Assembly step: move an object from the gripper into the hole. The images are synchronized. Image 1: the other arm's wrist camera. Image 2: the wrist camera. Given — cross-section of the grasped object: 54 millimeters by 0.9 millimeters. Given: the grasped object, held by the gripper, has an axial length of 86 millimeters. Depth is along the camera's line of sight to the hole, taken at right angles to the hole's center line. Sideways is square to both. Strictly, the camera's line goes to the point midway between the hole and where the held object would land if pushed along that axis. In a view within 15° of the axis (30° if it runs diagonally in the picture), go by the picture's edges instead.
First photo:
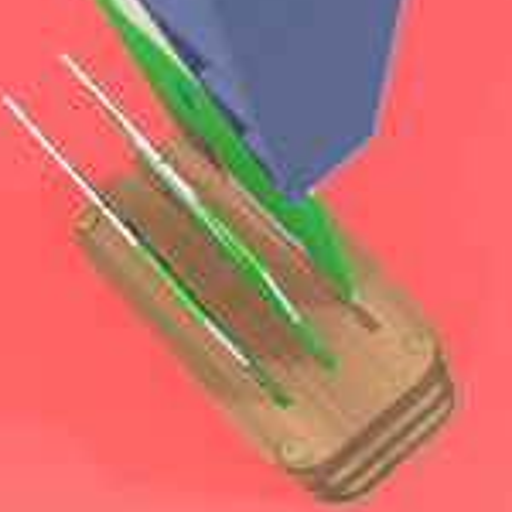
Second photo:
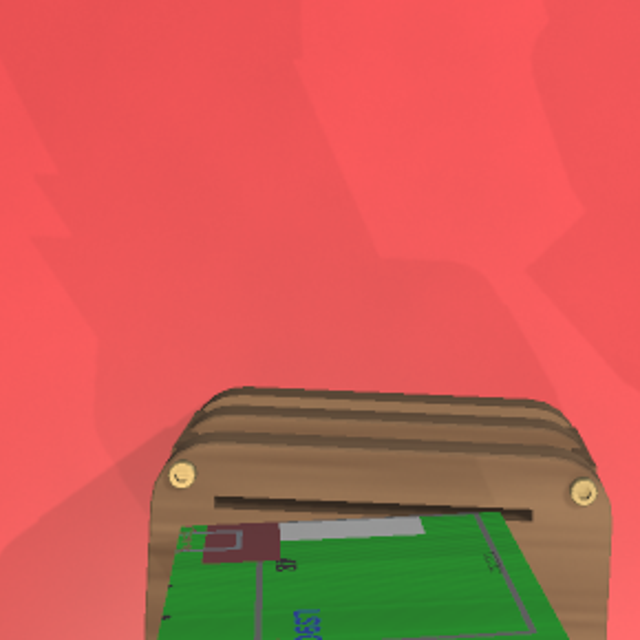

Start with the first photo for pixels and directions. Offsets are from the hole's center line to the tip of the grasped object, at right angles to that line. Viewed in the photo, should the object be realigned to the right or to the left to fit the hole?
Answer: Right

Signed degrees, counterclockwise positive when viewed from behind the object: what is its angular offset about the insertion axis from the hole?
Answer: +3

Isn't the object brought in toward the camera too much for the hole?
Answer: No

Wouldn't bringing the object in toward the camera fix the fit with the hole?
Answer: Yes

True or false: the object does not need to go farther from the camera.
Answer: True

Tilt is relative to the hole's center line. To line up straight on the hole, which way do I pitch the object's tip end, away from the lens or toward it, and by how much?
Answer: Toward the lens, 6°

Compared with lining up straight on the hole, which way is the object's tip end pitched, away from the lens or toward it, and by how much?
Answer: Away from the lens, 6°
